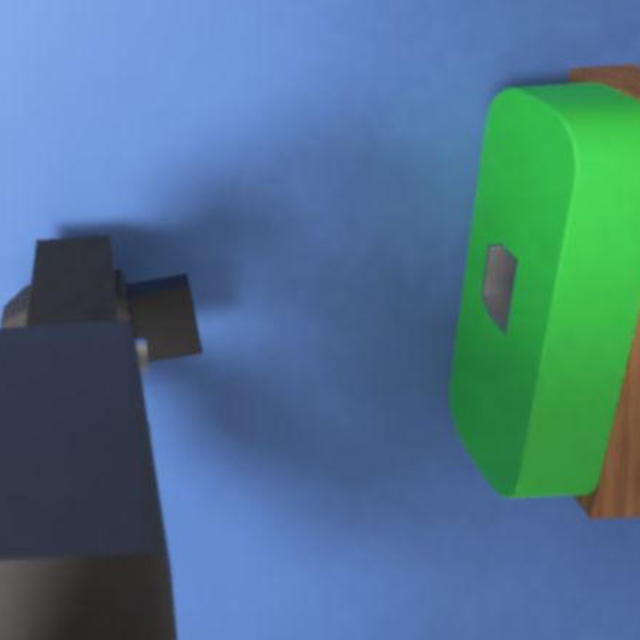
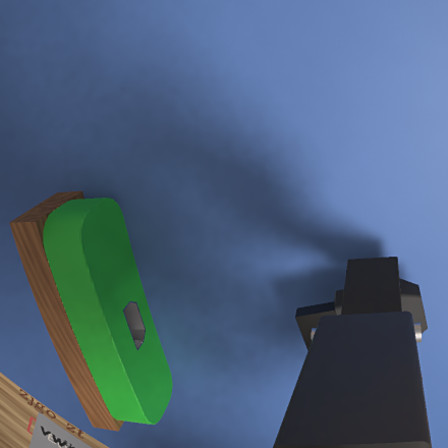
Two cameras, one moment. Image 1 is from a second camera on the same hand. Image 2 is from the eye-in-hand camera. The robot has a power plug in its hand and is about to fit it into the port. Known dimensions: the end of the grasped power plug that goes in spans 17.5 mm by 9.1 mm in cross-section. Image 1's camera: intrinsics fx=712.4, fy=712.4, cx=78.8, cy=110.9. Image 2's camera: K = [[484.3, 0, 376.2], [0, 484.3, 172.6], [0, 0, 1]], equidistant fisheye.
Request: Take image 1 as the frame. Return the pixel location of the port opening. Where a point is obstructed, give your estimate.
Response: (497, 283)
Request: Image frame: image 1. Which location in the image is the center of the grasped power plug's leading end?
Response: (194, 308)
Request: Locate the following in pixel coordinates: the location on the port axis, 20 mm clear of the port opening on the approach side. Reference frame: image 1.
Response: (408, 288)
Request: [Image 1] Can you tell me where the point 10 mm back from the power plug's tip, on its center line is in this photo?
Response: (150, 316)
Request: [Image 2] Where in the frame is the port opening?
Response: (135, 323)
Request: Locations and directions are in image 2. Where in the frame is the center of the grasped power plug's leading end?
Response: (303, 329)
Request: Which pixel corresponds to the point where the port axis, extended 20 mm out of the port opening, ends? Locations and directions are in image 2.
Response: (180, 325)
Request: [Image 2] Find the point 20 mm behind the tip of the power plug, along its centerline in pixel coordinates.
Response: (358, 319)
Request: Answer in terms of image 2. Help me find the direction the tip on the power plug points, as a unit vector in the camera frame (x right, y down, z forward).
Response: [-0.98, 0.21, 0.04]
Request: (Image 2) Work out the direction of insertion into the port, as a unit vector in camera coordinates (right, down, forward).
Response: [-1.00, 0.07, 0.02]
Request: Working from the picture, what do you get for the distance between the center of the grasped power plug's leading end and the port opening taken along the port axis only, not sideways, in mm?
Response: 68.8
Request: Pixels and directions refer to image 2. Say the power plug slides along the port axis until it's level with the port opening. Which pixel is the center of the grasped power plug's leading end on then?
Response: (133, 326)
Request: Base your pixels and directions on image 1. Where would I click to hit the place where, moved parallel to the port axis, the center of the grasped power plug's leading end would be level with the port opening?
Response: (504, 290)
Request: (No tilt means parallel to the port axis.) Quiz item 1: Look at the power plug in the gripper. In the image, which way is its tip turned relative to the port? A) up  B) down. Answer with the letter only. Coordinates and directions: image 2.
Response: B
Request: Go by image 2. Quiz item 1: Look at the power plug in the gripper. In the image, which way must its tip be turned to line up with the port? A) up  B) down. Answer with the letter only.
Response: A
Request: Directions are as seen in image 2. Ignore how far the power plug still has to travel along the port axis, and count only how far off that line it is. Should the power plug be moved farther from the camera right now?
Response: Yes
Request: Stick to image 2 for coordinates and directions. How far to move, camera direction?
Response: 2.1 mm away from the camera.
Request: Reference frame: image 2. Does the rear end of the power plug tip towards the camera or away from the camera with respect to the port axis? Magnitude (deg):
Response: 4° towards
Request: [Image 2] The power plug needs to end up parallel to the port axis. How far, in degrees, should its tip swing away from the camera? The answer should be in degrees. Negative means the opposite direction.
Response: -4
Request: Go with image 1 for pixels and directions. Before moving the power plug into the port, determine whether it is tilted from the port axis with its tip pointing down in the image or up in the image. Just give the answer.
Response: up
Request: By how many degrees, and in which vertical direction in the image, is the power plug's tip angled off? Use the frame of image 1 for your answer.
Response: 6° up
